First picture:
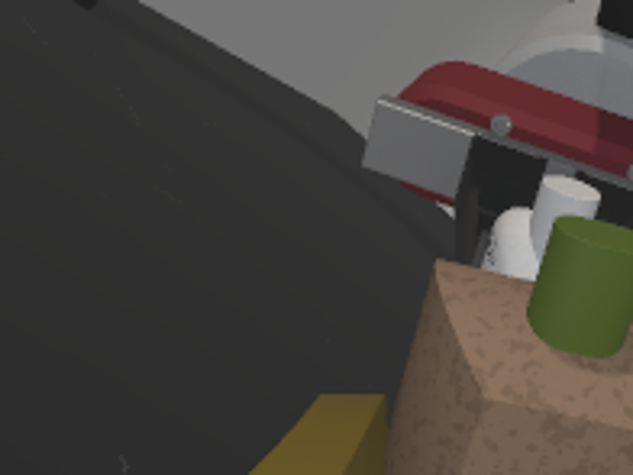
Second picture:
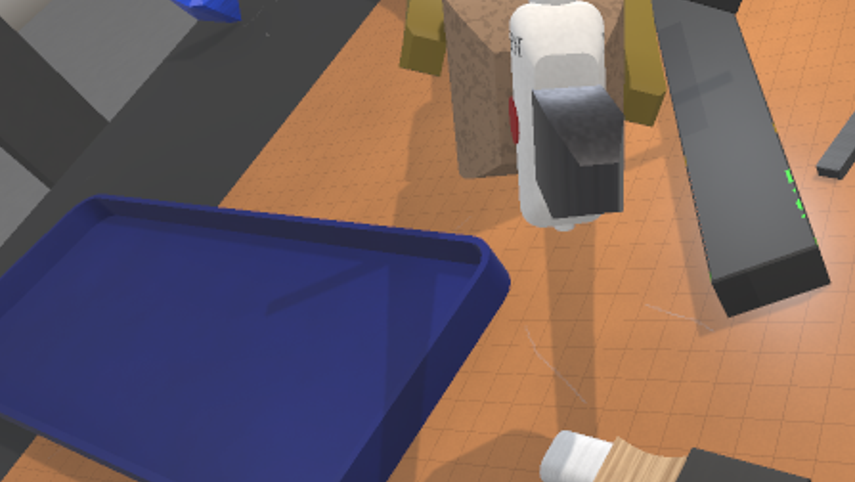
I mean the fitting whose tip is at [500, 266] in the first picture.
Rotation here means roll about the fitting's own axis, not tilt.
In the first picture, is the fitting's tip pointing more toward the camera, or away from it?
away
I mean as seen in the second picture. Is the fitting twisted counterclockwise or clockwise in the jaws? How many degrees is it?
counterclockwise, 16.3°
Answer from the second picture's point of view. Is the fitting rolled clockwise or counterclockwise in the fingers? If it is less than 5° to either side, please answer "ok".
counterclockwise
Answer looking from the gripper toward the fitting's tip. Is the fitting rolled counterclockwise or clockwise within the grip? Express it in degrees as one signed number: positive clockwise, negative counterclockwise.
16.3
